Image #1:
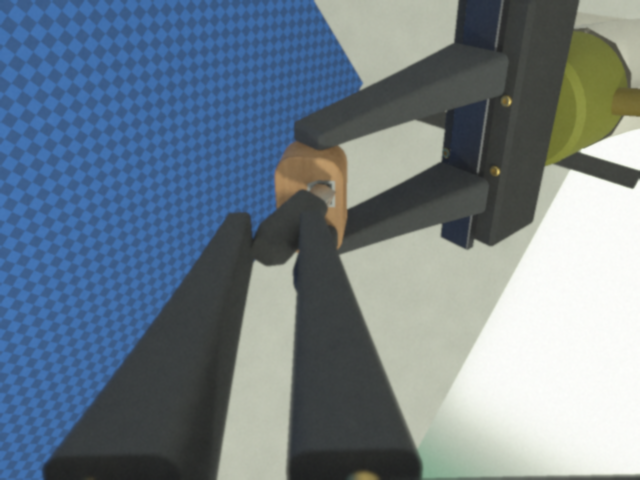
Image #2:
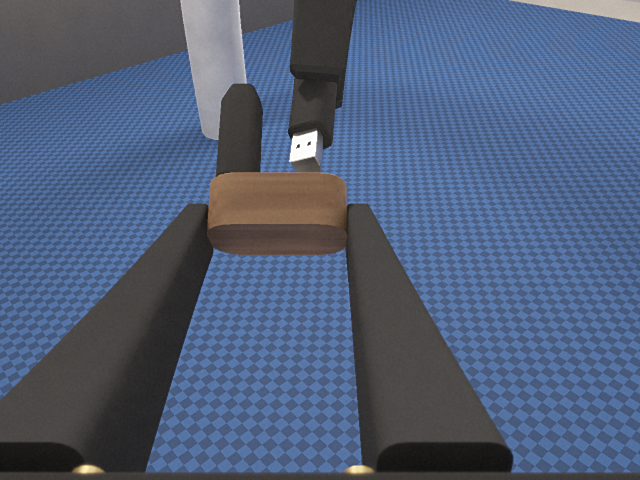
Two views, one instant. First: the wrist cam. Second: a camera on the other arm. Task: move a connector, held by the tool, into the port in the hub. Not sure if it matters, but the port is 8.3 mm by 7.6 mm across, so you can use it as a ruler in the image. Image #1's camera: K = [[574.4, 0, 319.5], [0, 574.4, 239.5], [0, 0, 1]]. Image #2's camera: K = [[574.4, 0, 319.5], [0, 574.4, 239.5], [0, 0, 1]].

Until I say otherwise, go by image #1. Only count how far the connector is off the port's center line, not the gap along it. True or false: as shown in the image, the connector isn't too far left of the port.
True
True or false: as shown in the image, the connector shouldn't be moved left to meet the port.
False
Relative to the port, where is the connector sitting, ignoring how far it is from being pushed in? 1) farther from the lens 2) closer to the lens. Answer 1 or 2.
2
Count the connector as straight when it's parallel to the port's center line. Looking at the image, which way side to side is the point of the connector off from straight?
Right
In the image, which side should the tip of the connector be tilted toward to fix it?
Left
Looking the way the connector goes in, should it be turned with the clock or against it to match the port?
Against it
